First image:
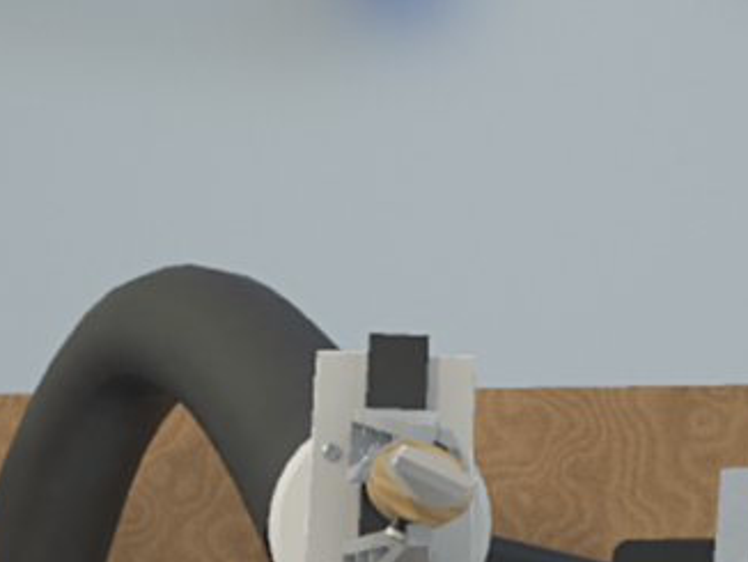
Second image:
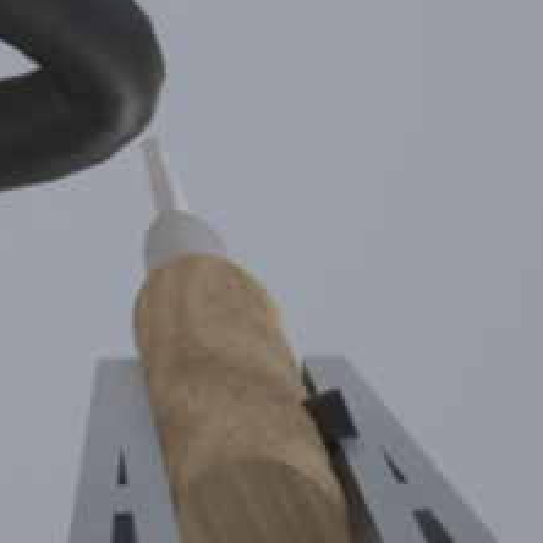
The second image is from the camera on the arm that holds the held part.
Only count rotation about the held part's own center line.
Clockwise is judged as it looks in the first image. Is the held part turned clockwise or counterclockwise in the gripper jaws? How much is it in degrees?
22.9° clockwise
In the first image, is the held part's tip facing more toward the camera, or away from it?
toward
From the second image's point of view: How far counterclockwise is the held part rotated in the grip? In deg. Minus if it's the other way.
22.9
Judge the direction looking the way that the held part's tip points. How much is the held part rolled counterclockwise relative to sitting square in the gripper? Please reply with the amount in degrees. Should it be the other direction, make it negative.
22.9
